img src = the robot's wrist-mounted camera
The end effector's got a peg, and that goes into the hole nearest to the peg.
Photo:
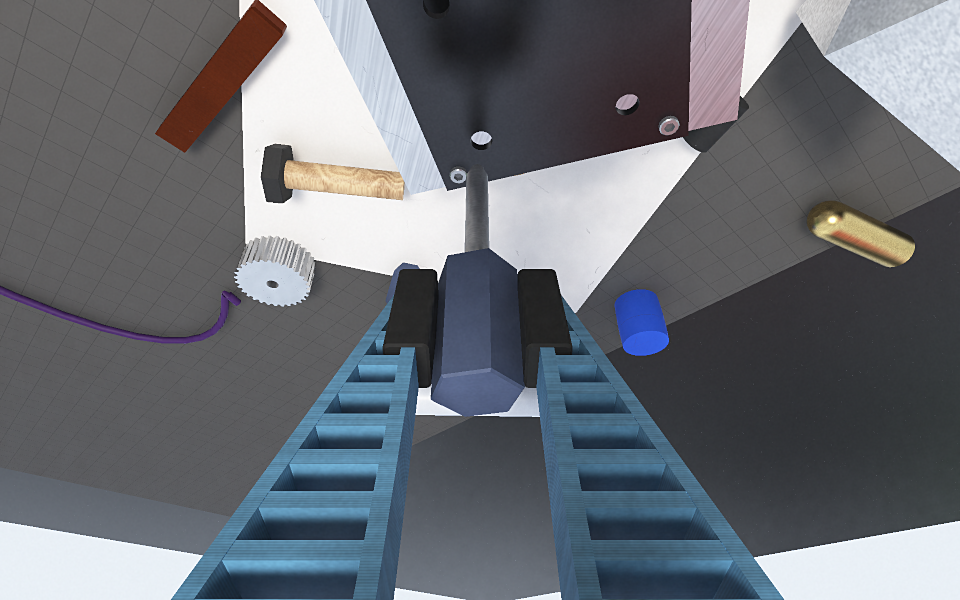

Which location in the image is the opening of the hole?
(481, 140)

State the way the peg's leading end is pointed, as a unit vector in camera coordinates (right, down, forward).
[0.00, -0.76, 0.65]

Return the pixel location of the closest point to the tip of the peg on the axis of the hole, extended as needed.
(481, 158)

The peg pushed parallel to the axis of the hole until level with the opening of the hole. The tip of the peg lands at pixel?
(477, 151)

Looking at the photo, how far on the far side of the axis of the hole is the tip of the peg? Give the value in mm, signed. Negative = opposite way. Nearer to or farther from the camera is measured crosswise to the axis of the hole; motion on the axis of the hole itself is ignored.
+4

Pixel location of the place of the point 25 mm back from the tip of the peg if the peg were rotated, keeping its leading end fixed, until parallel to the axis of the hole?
(477, 231)

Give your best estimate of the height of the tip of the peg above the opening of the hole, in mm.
8

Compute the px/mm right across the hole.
3.5

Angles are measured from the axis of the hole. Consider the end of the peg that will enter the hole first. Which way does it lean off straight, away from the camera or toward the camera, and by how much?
Away from the camera, 2°

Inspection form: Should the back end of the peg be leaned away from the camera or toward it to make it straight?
The back end should be leaned 2° away from the camera.

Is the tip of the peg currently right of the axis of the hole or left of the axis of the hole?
left

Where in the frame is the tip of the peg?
(477, 169)

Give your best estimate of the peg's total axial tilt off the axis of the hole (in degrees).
2
